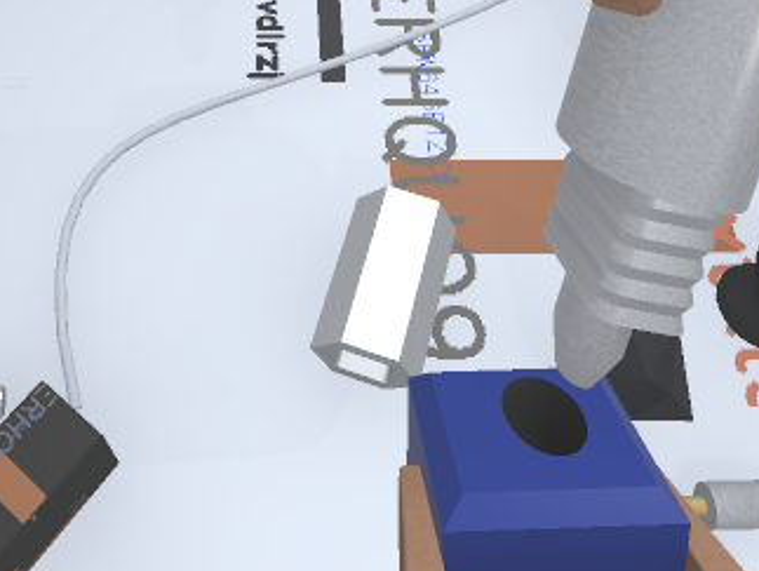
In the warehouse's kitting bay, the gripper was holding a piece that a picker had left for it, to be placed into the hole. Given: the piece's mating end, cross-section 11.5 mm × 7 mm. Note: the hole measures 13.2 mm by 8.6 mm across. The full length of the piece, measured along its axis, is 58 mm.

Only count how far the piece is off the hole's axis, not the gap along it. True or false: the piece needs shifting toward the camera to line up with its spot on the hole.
True

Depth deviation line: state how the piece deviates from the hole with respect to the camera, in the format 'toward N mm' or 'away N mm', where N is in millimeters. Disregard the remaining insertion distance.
away 2.6 mm

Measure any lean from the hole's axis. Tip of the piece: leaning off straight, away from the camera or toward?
Toward

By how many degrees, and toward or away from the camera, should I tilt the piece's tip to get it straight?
5 degrees, away from the camera.

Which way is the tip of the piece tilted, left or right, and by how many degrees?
Left, 12 degrees

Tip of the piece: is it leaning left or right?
Left.

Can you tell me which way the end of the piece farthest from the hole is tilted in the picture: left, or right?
Right

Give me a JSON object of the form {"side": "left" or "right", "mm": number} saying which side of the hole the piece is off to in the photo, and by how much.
{"side": "right", "mm": 2.9}
